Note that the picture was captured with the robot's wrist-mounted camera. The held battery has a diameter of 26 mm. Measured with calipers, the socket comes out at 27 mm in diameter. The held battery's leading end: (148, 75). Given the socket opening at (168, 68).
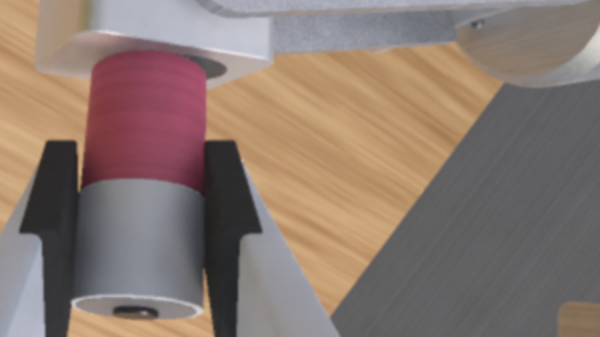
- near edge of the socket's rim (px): (170, 53)
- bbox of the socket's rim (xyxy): [110, 53, 227, 81]
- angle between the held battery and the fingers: 46°
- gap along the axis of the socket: 3 mm
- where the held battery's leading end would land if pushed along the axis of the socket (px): (149, 64)
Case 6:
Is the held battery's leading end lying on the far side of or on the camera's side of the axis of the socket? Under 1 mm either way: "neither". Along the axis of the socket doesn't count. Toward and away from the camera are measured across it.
camera's side
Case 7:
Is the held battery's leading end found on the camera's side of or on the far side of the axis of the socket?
camera's side
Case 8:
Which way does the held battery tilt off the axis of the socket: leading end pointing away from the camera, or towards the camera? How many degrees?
12° away
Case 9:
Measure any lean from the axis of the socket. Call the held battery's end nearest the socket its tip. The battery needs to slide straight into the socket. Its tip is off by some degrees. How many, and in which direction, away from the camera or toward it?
12 degrees, away from the camera.
